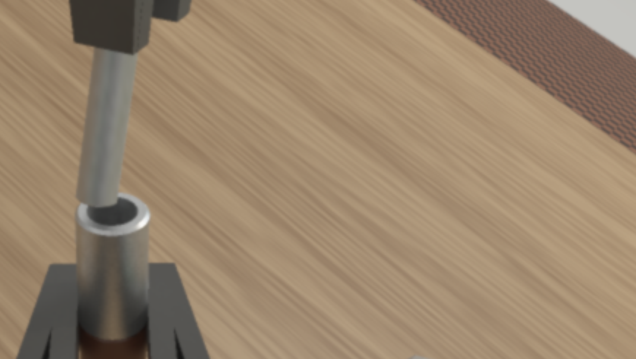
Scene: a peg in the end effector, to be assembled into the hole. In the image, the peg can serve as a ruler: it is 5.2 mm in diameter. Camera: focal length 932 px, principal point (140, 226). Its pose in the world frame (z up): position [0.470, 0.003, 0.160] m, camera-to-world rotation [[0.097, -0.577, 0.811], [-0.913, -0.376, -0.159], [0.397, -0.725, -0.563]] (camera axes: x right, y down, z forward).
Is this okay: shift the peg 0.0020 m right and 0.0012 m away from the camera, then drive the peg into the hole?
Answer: Not yet. Tilt the peg's rear end 8 deg left and 15 deg toward the camera, pivoting on its leading end. Then make that move, and slide it straight in.
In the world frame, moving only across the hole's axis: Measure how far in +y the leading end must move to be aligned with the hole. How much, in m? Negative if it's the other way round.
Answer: -0.0017
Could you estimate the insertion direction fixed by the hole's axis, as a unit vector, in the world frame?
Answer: [0.00, -0.39, -0.92]
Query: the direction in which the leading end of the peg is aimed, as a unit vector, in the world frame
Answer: [-0.27, -0.28, -0.92]
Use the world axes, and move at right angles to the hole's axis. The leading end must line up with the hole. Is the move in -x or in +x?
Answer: +x
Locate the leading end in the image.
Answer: (96, 200)
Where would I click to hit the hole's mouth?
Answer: (112, 210)
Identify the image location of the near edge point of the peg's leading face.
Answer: (96, 207)
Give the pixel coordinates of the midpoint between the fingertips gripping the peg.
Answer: (134, 27)
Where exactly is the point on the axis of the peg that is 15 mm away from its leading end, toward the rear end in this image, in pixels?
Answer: (111, 81)
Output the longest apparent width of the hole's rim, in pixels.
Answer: 52 px
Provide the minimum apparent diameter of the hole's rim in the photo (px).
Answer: 29 px
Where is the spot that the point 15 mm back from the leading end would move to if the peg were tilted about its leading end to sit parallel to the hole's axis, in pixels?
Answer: (94, 91)
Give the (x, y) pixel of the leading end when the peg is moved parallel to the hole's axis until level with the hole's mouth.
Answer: (96, 216)
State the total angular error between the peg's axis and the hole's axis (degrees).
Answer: 17 deg
